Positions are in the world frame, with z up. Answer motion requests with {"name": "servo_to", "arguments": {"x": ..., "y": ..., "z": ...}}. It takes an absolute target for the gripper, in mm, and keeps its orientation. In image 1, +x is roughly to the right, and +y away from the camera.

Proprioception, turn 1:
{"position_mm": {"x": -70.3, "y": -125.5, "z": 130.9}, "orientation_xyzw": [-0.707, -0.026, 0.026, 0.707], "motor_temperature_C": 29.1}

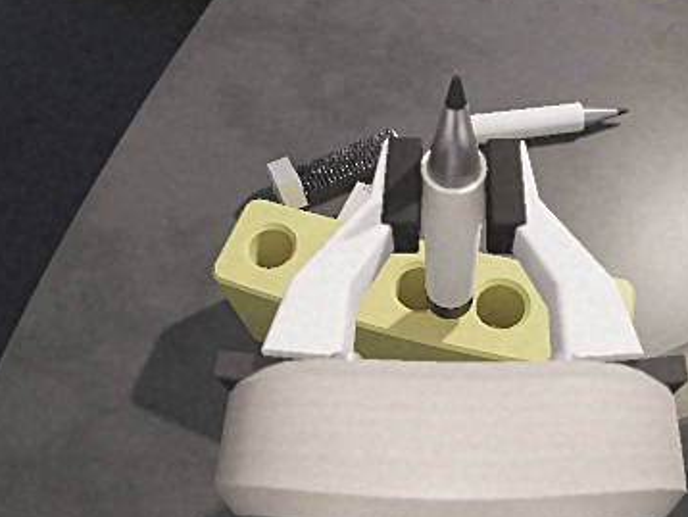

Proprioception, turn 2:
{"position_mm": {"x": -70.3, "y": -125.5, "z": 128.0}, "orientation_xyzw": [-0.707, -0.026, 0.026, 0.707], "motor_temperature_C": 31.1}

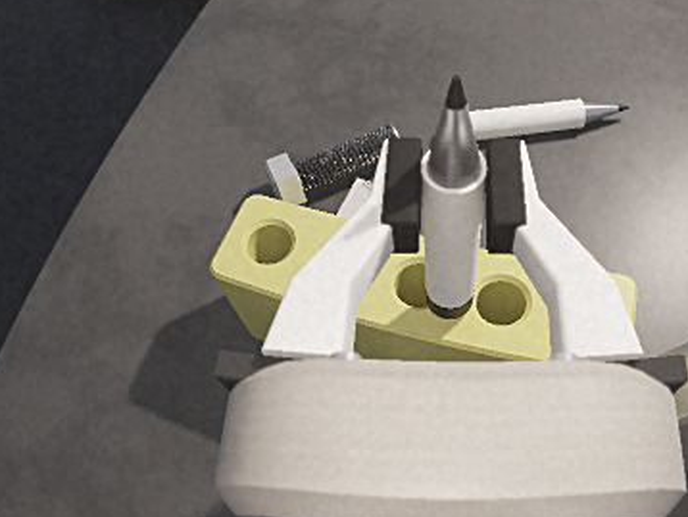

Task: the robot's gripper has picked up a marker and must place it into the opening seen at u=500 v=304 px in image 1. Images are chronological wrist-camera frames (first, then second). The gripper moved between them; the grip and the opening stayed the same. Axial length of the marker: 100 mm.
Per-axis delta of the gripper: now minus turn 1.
{"x": 0.0, "y": 0.0, "z": -2.9}

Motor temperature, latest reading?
31.1 C

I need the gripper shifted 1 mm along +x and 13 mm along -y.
{"name": "servo_to", "arguments": {"x": -69.3, "y": -138.5, "z": 128.0}}
